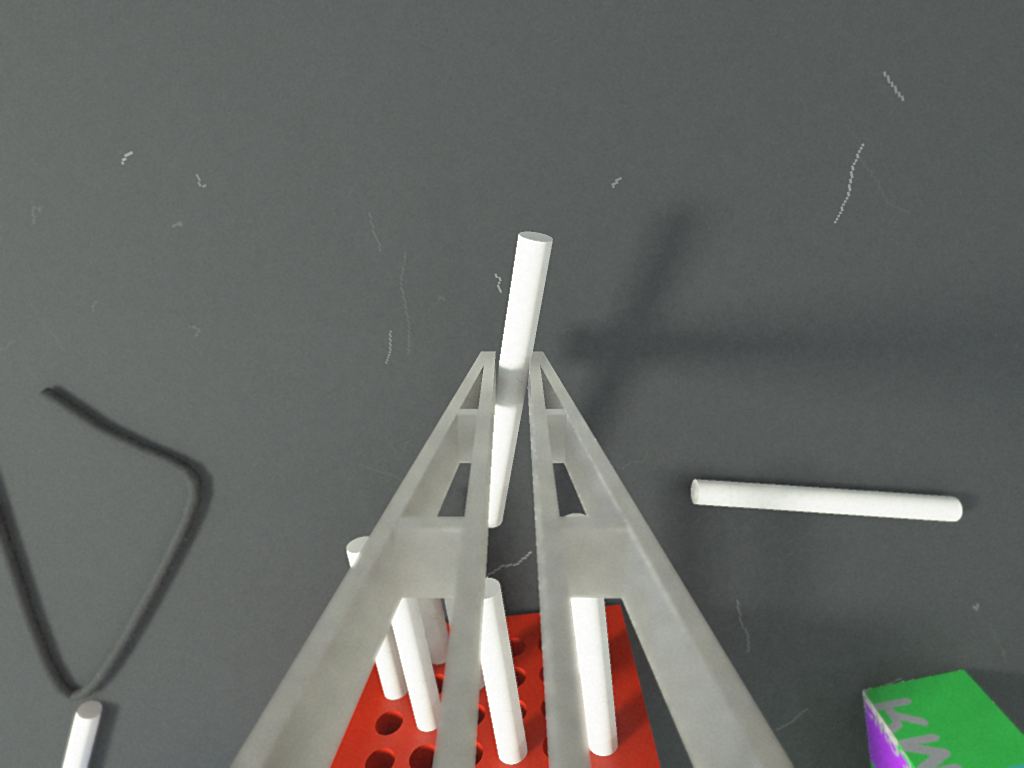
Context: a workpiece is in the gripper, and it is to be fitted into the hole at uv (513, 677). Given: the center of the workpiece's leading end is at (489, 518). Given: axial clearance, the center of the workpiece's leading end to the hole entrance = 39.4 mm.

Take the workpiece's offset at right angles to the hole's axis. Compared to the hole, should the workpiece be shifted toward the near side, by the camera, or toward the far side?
Toward the near side, 7.2 mm.
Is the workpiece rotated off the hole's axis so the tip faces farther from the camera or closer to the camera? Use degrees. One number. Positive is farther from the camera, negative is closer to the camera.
12
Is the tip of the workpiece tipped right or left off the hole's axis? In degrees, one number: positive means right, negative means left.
-14
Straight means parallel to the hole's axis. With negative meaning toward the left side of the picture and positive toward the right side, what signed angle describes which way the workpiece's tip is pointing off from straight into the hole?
-14°
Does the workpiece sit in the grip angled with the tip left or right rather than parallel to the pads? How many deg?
8 degrees left
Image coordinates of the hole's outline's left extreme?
(500, 679)
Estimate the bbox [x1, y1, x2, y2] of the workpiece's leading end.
[476, 509, 502, 527]
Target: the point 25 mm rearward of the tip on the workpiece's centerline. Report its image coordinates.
(504, 426)
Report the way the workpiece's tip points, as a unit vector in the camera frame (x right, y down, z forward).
[-0.14, 0.86, 0.48]
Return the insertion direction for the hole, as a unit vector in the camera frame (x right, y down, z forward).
[0.13, 0.94, 0.33]
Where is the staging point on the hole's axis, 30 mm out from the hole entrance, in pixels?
(495, 572)
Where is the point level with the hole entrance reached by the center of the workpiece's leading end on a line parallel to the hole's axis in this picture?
(511, 653)
